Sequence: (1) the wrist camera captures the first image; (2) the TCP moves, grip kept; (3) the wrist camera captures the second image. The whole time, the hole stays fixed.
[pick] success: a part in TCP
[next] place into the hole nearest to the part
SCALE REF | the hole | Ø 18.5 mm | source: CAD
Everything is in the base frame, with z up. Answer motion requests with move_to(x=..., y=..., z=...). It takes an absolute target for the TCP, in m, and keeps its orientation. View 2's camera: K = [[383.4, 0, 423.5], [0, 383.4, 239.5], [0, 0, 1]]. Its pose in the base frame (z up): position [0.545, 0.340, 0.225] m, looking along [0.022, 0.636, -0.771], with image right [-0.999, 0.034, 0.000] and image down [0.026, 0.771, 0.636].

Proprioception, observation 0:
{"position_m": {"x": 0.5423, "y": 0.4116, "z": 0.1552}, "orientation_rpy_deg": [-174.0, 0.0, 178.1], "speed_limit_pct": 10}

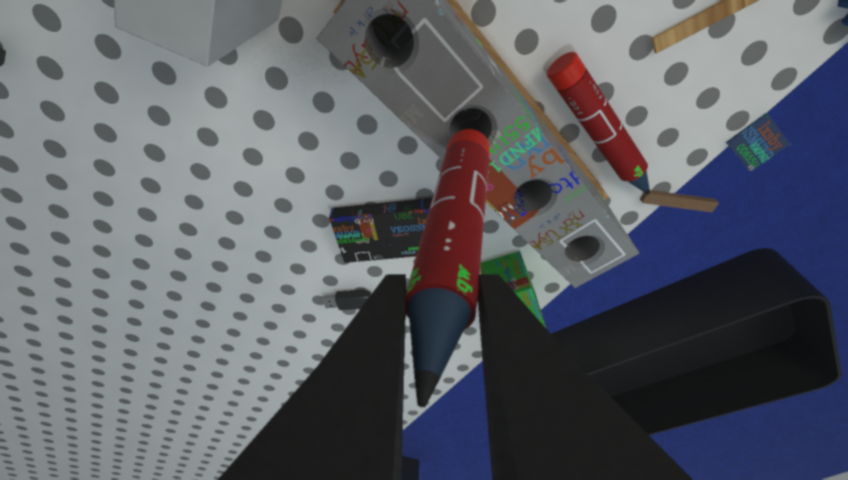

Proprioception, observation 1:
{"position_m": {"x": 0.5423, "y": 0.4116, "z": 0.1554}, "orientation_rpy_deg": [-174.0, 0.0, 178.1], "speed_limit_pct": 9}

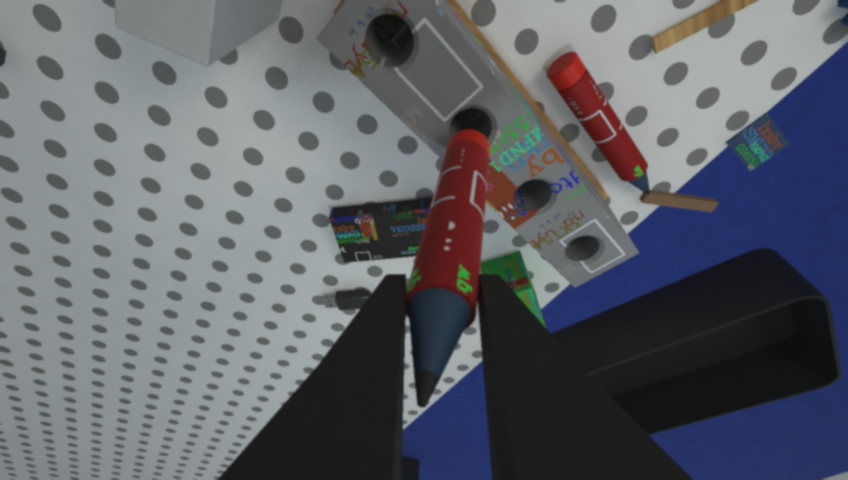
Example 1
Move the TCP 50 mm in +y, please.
move_to(x=0.5423, y=0.4616, z=0.1554)
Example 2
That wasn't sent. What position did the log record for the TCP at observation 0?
{"x": 0.5423, "y": 0.4116, "z": 0.1552}
